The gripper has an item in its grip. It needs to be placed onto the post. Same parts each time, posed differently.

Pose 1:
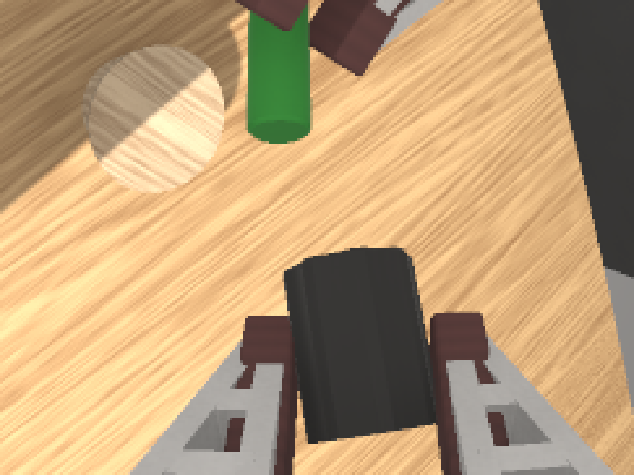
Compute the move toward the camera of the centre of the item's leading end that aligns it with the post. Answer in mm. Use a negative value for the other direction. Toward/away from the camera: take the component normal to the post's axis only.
5

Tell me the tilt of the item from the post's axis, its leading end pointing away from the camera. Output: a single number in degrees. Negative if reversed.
0

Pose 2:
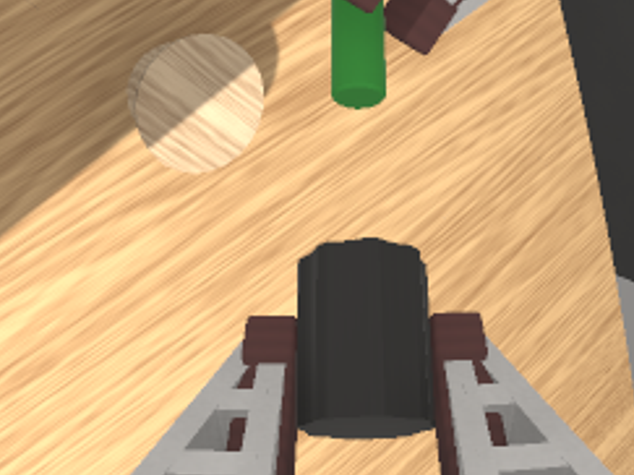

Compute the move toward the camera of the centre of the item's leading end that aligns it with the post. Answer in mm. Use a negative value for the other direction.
-7

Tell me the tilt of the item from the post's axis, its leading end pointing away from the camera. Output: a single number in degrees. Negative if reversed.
8

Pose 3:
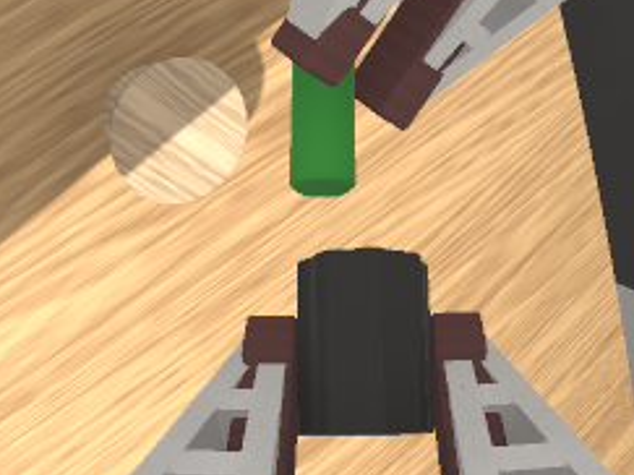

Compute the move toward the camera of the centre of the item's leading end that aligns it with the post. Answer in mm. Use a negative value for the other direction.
4

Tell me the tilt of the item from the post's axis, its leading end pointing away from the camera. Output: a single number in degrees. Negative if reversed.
0

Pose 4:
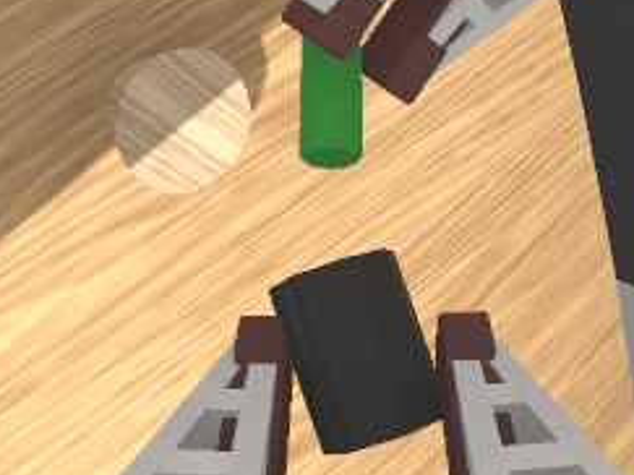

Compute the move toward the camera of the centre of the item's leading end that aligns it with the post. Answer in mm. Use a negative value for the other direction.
1

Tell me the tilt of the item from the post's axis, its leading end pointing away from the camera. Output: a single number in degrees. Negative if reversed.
-7

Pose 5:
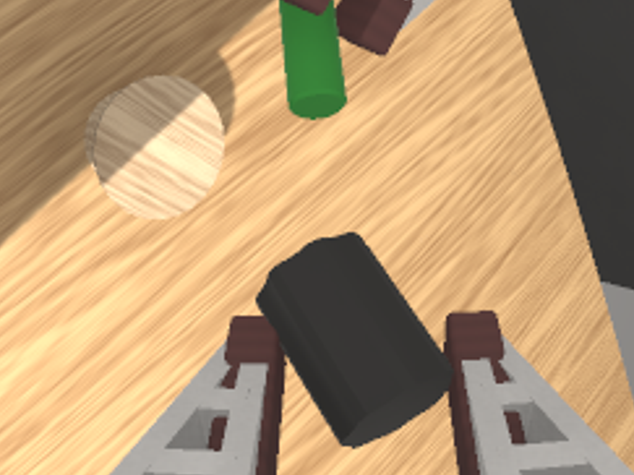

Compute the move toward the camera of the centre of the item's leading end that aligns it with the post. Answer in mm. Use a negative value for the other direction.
1

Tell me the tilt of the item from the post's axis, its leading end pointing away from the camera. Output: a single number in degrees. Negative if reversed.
10

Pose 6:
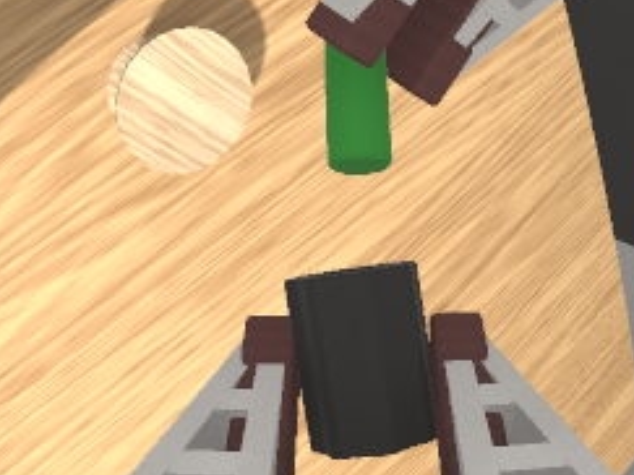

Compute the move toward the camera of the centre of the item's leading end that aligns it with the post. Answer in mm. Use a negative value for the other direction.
0

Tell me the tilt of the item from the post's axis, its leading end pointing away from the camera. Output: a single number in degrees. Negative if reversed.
-13

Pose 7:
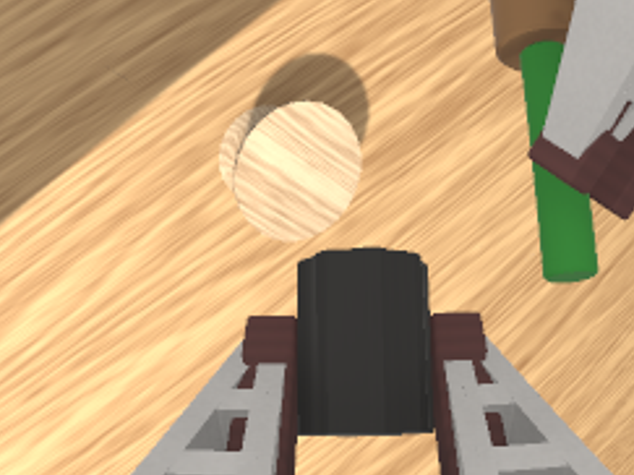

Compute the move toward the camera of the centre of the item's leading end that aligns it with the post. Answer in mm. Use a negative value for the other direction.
-17

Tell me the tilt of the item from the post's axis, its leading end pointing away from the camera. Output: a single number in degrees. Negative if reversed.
0

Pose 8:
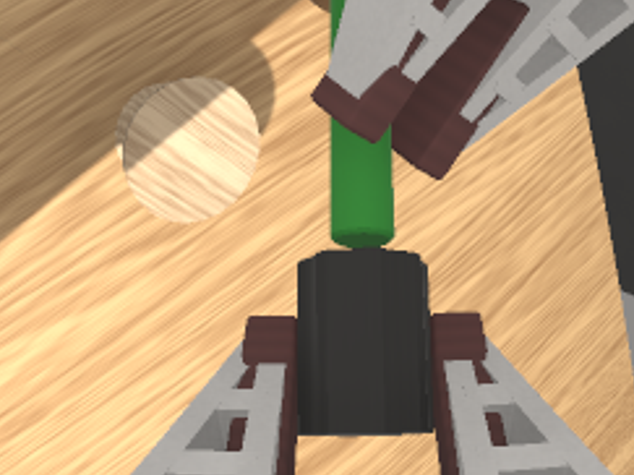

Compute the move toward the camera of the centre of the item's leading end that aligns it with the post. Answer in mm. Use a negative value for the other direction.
0

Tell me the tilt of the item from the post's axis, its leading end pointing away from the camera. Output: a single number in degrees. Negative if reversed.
0
